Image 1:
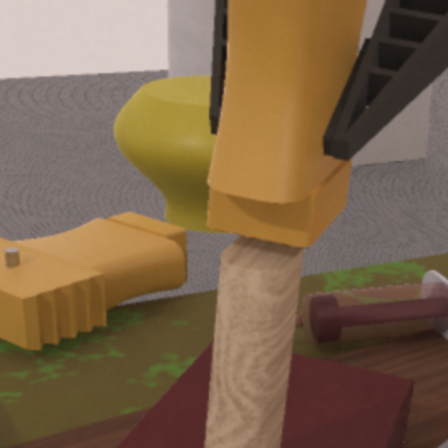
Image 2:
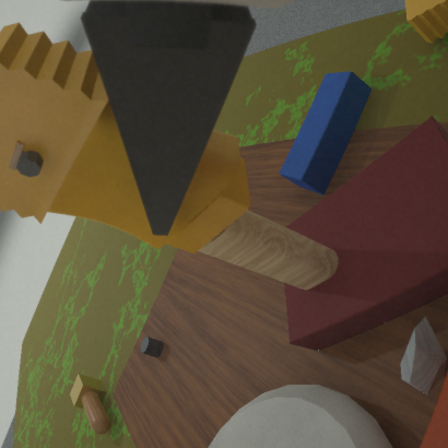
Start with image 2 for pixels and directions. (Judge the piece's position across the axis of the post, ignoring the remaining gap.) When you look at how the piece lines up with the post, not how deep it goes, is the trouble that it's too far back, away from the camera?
No

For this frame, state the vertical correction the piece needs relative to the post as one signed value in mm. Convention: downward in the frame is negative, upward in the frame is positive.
-7 mm

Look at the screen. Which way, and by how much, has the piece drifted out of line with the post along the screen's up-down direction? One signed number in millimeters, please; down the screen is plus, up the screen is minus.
-7 mm

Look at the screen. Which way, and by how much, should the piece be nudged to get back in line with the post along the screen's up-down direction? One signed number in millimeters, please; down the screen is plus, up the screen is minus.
+7 mm
